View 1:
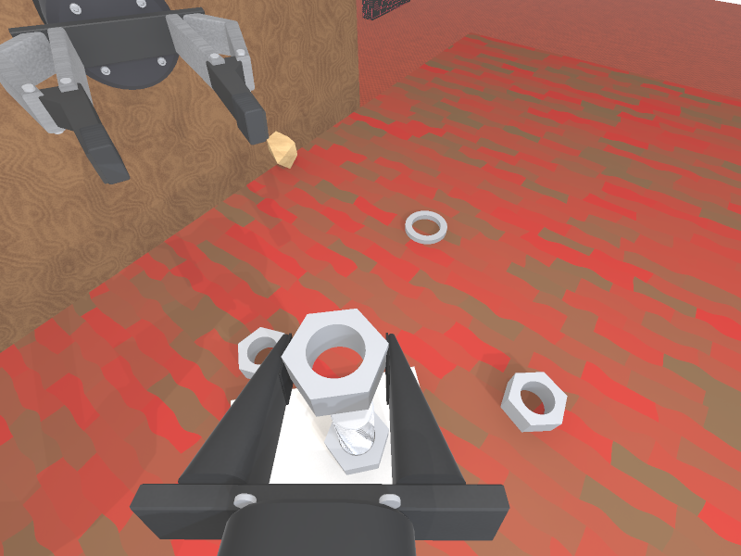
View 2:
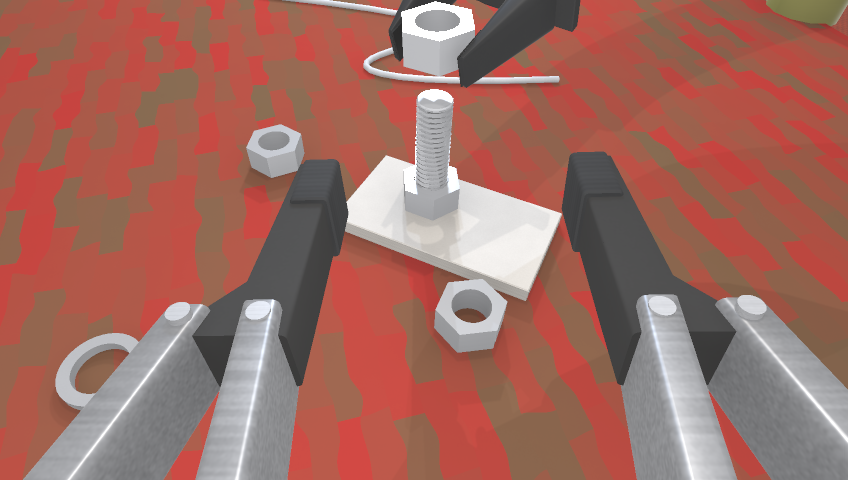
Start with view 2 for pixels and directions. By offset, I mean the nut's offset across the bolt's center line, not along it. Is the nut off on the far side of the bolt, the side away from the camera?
No

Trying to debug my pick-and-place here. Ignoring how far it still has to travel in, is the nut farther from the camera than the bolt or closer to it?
Closer

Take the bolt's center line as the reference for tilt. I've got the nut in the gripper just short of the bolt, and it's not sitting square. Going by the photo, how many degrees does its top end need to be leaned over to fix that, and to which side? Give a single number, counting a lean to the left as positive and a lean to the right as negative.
-2°

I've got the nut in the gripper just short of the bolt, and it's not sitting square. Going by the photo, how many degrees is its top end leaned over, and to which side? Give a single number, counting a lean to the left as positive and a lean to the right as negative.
2°
